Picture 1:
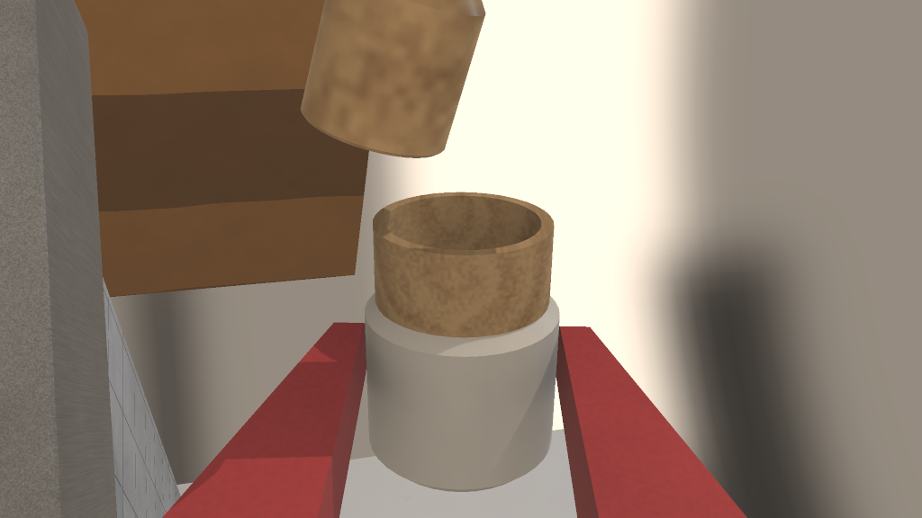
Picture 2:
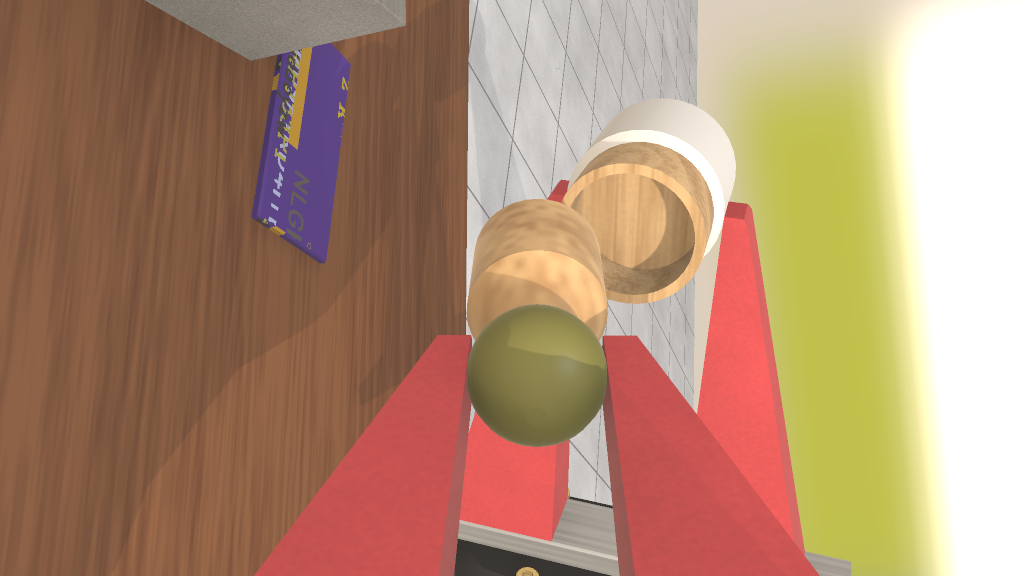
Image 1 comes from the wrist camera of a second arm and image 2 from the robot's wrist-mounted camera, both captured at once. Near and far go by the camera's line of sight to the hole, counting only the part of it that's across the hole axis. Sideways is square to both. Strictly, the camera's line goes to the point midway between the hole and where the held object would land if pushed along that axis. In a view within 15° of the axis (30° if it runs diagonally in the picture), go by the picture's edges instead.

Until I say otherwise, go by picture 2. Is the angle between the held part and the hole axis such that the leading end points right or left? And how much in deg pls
Left, 15°
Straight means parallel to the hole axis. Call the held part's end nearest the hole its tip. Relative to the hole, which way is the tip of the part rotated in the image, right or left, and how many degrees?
Left, 15 degrees
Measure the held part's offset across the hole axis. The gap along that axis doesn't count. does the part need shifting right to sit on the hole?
yes
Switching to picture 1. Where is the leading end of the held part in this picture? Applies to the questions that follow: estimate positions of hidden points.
(373, 129)
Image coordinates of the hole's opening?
(463, 220)
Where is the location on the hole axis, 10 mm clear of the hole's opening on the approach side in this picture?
(464, 147)
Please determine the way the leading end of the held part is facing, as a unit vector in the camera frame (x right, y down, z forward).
[-0.29, 0.87, 0.39]
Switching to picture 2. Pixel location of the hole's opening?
(628, 235)
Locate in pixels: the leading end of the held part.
(537, 255)
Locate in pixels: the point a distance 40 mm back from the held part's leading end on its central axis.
(536, 410)
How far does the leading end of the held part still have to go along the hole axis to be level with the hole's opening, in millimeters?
12.2 mm
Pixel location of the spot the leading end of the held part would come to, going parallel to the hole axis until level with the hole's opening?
(557, 225)
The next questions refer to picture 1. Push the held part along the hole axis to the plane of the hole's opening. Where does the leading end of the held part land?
(376, 219)
